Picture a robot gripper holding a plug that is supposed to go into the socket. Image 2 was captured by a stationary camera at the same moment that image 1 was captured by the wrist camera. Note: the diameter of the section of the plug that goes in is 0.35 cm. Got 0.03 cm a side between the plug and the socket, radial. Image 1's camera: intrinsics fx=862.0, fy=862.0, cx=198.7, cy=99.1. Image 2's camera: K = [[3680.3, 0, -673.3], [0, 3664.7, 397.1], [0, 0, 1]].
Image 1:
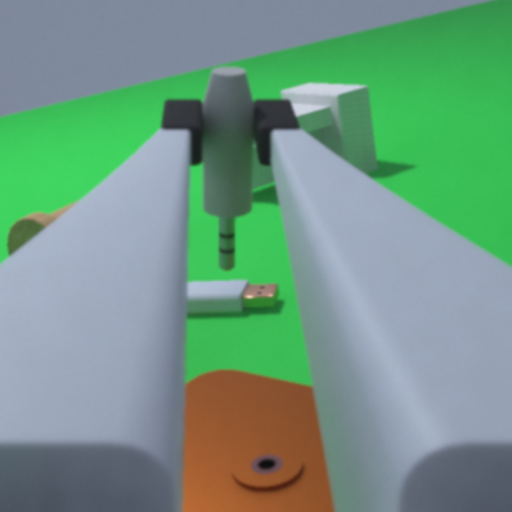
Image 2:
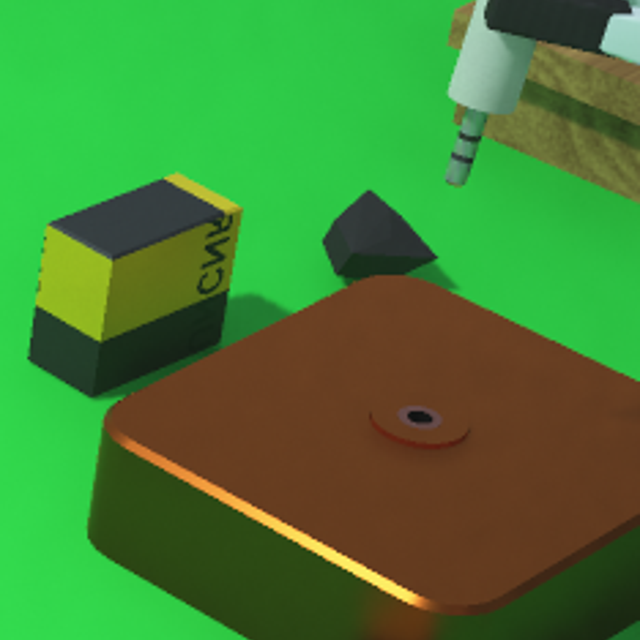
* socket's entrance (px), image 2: (419, 417)
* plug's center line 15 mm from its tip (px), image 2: (483, 95)
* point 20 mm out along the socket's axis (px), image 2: (441, 312)
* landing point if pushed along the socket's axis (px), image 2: (404, 423)
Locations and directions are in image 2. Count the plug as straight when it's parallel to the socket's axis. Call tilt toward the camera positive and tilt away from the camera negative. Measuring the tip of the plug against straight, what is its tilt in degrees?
+9°
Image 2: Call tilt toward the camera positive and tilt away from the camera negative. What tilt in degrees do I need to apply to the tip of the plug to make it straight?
-9°
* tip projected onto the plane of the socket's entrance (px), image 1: (254, 459)
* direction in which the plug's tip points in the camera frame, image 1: [0.00, 0.96, 0.28]
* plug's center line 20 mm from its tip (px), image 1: (227, 180)
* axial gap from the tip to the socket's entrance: 45 mm
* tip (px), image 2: (454, 183)
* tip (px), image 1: (226, 268)
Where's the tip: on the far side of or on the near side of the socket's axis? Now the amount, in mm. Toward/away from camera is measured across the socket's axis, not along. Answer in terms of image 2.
3 mm to the near side
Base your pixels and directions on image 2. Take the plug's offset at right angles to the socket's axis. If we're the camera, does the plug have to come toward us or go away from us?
away from us
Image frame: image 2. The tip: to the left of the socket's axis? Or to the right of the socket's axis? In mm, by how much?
2 mm left
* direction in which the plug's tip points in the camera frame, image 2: [-0.17, 0.89, 0.43]
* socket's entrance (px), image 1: (266, 464)
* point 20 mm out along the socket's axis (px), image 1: (254, 379)
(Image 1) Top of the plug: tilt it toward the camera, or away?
Away
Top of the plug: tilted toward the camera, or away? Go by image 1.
Toward
